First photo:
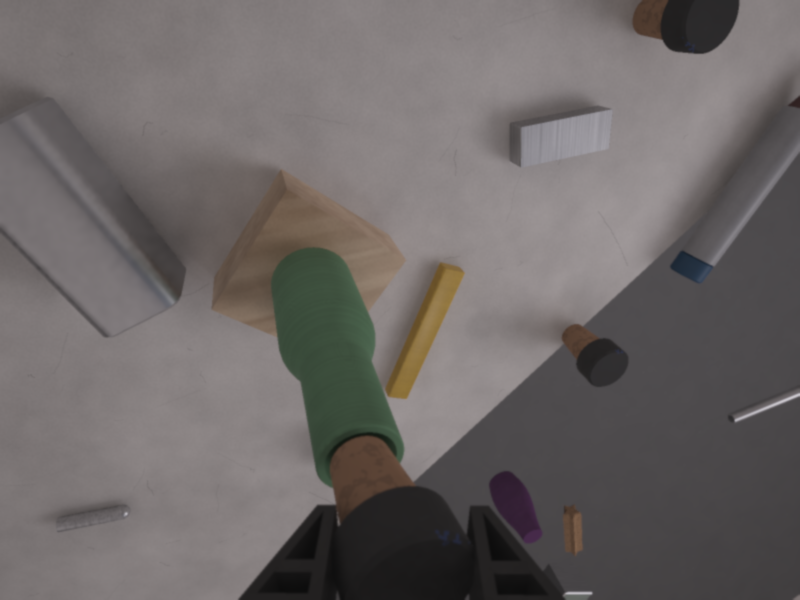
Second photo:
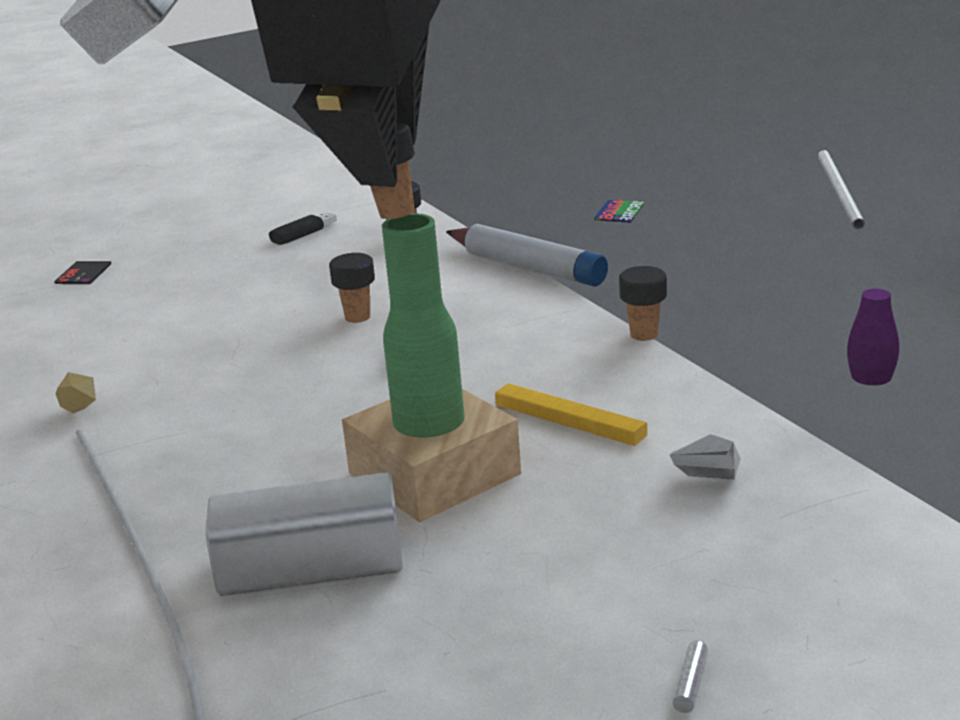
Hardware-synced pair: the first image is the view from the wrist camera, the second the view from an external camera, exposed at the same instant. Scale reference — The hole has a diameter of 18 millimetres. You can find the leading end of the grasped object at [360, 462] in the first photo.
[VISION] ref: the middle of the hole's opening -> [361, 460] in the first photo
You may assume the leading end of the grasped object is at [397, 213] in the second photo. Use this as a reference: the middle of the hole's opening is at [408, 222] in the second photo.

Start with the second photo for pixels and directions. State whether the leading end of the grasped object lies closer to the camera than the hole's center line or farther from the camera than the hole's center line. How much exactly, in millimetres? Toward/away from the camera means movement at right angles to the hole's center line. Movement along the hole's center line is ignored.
0 mm

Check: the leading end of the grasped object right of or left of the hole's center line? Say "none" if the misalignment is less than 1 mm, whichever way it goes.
left

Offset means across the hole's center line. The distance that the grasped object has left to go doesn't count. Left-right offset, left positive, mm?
4 mm

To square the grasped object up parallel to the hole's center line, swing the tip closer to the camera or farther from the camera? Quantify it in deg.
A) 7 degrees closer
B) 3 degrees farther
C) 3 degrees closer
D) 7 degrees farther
D
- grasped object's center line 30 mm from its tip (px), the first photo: [405, 569]
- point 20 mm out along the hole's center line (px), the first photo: [381, 532]
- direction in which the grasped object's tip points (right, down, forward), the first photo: [-0.34, -0.35, 0.88]
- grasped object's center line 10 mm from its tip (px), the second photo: [392, 190]
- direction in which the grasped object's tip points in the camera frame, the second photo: [0.19, 0.92, 0.35]
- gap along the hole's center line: 4 mm
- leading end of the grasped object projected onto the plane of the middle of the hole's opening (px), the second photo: [398, 223]
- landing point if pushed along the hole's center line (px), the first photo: [356, 449]

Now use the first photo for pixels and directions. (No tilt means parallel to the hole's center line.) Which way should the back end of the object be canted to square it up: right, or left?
It should be canted left.
